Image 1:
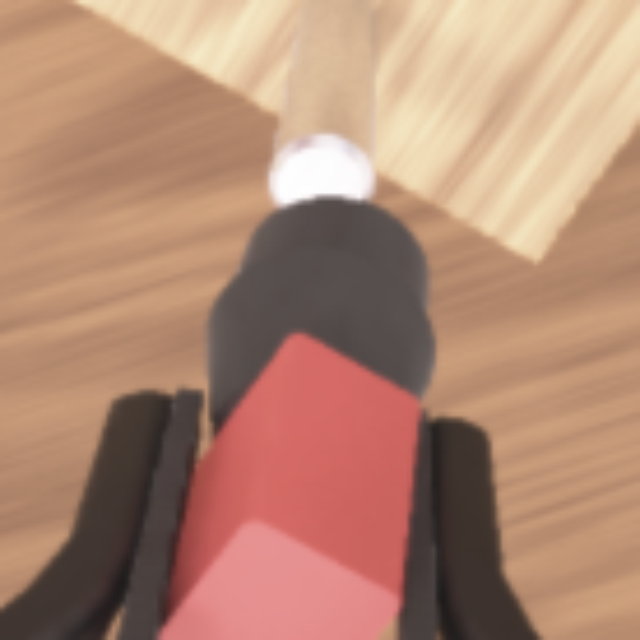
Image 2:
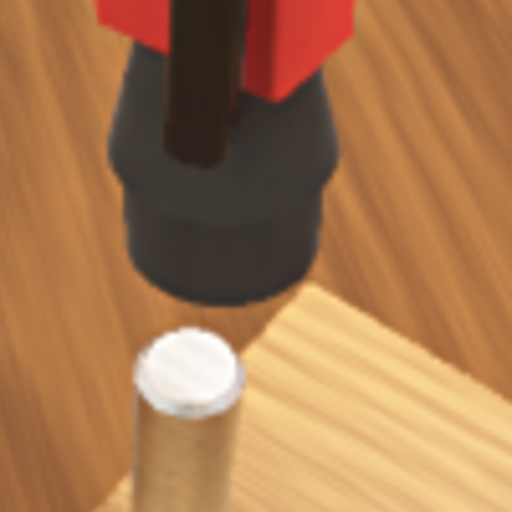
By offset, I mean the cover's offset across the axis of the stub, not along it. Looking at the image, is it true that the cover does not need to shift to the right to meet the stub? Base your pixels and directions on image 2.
Yes
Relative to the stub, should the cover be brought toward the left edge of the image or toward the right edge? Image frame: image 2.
It should be brought toward the left edge.
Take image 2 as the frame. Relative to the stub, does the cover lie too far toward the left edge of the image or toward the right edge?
It lies too far toward the right edge.
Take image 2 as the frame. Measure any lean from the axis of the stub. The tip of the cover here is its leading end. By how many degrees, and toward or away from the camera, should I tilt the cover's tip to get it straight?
5 degrees, away from the camera.
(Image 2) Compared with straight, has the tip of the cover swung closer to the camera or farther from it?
closer
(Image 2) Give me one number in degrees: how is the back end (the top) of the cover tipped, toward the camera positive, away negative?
-5°
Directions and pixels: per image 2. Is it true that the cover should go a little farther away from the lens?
Yes
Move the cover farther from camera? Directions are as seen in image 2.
Yes
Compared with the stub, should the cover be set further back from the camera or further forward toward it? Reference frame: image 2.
Further back
